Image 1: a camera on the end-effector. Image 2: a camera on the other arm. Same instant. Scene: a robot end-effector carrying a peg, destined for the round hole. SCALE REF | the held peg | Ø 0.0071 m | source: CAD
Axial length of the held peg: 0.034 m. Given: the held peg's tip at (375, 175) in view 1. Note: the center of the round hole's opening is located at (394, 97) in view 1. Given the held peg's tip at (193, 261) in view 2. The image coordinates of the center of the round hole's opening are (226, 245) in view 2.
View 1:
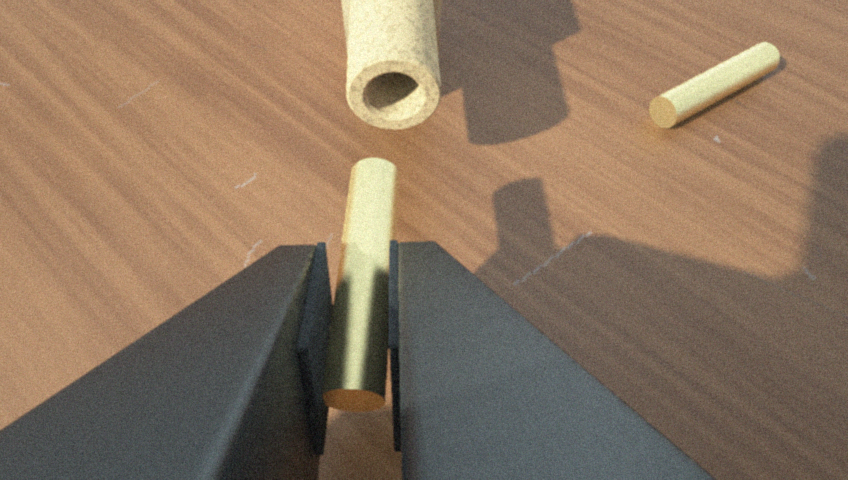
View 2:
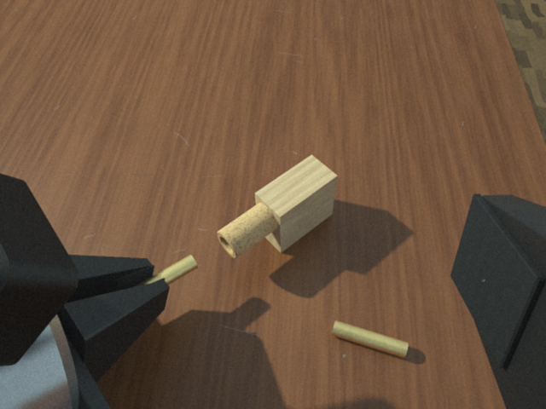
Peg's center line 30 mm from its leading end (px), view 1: (356, 368)
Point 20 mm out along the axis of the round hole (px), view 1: (396, 194)
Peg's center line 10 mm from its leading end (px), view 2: (174, 272)
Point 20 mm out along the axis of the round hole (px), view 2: (191, 270)
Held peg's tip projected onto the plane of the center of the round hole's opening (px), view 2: (222, 241)
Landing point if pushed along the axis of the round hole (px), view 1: (375, 96)
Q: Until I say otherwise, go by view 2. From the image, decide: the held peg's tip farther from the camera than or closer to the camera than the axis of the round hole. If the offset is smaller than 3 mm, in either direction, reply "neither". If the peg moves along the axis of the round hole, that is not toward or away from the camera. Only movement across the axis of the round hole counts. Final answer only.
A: neither
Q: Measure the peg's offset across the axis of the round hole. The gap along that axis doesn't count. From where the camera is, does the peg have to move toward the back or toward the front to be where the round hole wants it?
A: front
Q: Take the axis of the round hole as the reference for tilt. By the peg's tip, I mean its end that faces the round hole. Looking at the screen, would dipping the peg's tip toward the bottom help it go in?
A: No
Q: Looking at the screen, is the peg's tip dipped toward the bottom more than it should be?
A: Yes
